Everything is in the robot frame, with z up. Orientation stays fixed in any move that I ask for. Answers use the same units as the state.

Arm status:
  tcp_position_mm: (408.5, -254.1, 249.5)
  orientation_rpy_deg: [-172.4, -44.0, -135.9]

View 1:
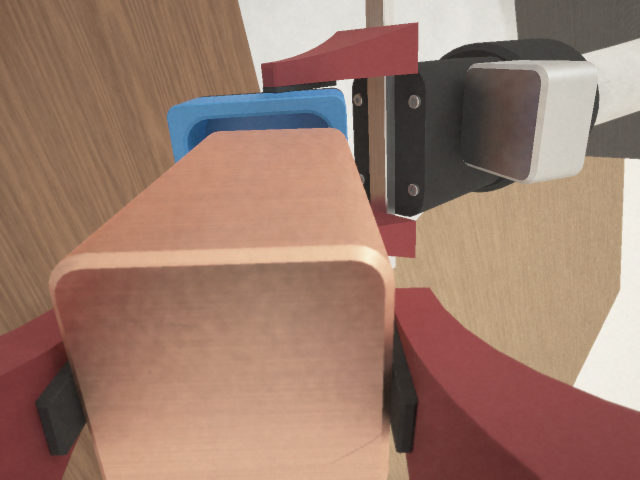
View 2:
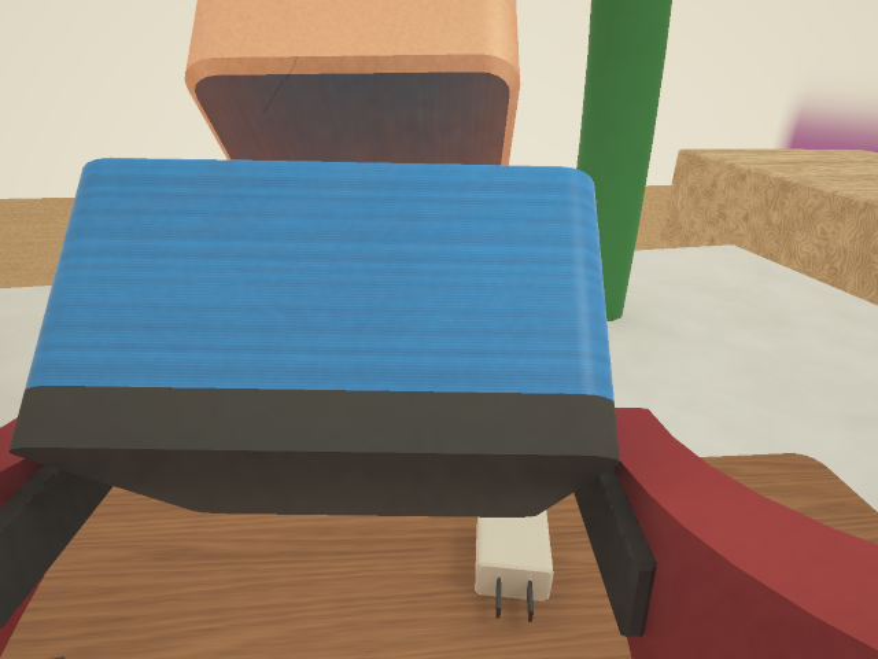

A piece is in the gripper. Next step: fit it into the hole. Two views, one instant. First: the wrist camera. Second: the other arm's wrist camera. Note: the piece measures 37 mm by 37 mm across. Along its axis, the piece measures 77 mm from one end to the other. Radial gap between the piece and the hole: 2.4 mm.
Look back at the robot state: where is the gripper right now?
(408.5, -254.1, 249.5)
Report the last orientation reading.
[-172.4, -44.0, -135.9]
